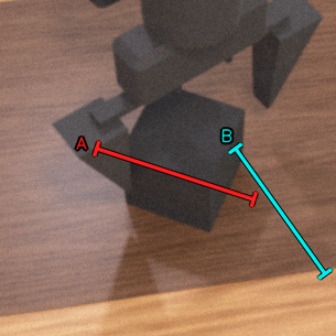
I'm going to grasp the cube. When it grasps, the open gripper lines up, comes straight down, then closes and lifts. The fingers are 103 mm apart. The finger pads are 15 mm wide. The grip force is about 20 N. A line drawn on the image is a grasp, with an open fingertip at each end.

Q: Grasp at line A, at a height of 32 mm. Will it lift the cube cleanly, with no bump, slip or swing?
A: Yes.
